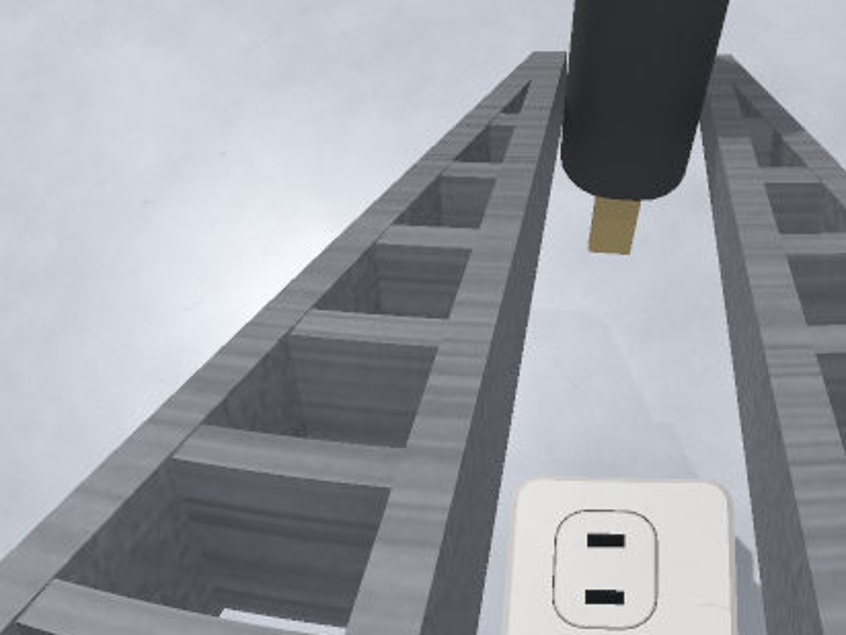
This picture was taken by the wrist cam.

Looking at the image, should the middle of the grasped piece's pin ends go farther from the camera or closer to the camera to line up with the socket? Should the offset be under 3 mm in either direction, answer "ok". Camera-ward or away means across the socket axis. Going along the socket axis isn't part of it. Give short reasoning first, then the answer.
Tip at (609, 216), socket at (605, 568)
Gap along the axis ≈ 80.8 mm
Pushed straight in, it lands at (612, 415)
Its miss has a component of 153.0 px farther from the camera
Scale that way ≈ 4.26 px/mm
Offset = 153.0 / 4.26 = 35.9 mm
So: closer

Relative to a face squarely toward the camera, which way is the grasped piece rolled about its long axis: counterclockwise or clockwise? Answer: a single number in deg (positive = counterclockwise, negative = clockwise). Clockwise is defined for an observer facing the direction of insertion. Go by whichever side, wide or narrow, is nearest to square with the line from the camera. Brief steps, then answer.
Across its tip, its midline runs from (589, 214) to (630, 217)
Square to the camera, that would run from (589, 212) to (629, 219)
So it's rolled about 7° counterclockwise
So: 7

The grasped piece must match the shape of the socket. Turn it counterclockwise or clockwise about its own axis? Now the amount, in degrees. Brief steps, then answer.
Across its tip, its midline runs from (589, 214) to (630, 217)
Matched to the socket, that would run from (589, 214) to (630, 217)
So it's rolled about 0°
So: 0°

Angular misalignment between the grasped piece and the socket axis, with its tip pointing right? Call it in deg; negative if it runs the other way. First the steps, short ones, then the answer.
Tip at (609, 216)
30 mm back along its center line: (632, 87)
If it were straight, that would be at (608, 86)
The difference has a component of 23.7 px right
At about 7.62 px/mm, that's 23.7 / 7.62 = 3.1 mm
Its back end leans asin(3.1 / 30) = 6° that way, so its tip points left
So: -6

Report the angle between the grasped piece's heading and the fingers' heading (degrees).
62°

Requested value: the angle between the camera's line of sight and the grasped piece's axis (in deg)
35°
